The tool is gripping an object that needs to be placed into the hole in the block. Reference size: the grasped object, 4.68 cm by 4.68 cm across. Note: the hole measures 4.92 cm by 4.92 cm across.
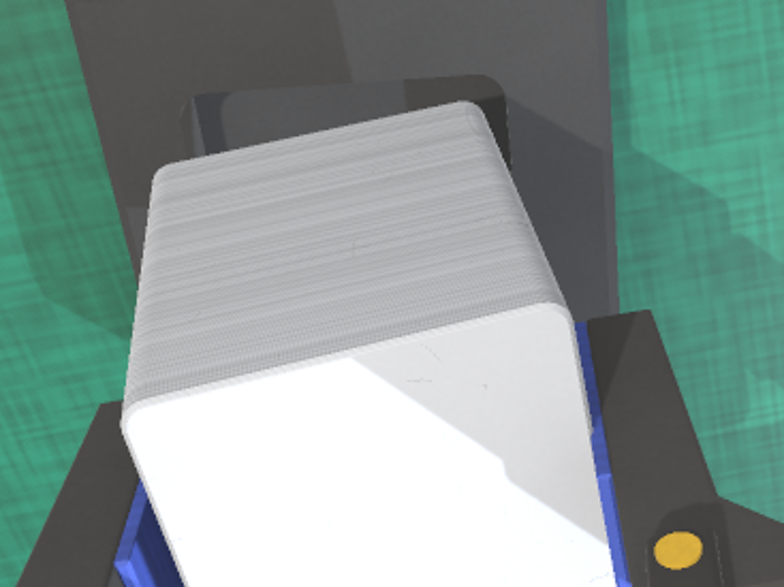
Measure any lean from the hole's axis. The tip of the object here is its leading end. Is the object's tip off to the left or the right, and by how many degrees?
The left, 7°

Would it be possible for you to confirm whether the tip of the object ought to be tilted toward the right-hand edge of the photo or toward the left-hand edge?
It ought to be tilted toward the right-hand edge.

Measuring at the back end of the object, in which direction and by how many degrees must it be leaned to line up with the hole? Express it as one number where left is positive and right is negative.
+7°

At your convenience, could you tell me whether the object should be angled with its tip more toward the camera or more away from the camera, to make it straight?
Toward

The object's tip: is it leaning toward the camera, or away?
away

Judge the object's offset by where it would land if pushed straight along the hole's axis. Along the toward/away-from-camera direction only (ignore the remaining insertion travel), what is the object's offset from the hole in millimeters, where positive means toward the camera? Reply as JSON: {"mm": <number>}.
{"mm": 1}

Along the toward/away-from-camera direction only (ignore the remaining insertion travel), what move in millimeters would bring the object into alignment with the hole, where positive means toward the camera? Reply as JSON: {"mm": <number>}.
{"mm": -1}

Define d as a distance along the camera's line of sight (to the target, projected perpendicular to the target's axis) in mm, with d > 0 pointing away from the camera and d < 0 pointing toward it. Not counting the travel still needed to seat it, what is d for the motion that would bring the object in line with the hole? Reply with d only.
1

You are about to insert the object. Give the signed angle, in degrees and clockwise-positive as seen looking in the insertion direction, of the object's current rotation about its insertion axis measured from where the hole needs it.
-6°
